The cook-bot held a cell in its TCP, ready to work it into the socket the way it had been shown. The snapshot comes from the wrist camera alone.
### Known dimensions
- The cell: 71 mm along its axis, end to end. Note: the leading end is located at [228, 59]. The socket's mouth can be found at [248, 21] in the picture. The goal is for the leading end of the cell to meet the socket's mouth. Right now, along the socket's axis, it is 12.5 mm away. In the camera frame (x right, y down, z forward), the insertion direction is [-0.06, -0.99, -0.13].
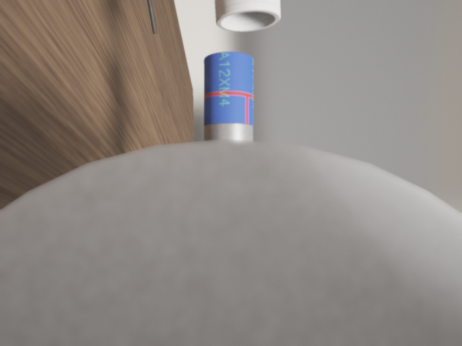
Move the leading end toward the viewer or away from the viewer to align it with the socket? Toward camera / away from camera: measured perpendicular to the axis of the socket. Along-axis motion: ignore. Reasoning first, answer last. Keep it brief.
Leading end at [228, 59], socket at [248, 21]
Gap along the axis ≈ 12.5 mm
Pushed straight in, it lands at [226, 28]
Its miss has a component of 5.0 px away from the viewer
Scale that way ≈ 0.81 px/mm
Offset = 5.0 / 0.81 = 6.2 mm
Answer: toward

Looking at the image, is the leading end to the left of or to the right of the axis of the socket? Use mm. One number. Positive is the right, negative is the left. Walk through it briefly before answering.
Leading end at [228, 59], socket at [248, 21]
Gap along the axis ≈ 12.5 mm
Pushed straight in, it lands at [226, 28]
Its miss has a component of 21.8 px to the left
Scale that way ≈ 2.46 px/mm
Offset = 21.8 / 2.46 = 8.9 mm
Answer: -8.9

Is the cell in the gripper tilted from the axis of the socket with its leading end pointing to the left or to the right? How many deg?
right, 3°

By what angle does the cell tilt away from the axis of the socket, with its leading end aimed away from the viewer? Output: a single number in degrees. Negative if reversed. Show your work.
If it were straight, the cell would be seen about 78° from end-on
It's seen about 72° from end-on
Its tail end leans 78 - 72 = 6° toward the viewer, so its leading end points away from the viewer
Answer: +6
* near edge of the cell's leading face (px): [227, 50]
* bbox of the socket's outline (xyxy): [221, 11, 275, 30]
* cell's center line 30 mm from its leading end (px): [228, 130]
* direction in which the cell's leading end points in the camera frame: [0.00, -1.00, -0.03]
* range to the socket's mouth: 14.0 cm
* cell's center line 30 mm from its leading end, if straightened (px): [232, 130]
